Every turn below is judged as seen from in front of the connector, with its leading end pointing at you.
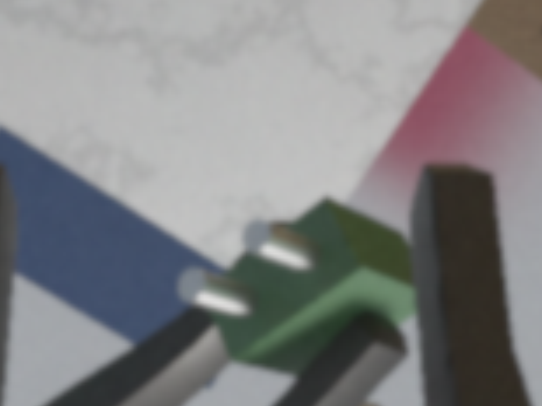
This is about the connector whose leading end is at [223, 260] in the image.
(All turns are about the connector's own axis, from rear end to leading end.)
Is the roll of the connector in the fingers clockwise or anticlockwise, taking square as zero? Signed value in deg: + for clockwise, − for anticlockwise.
14
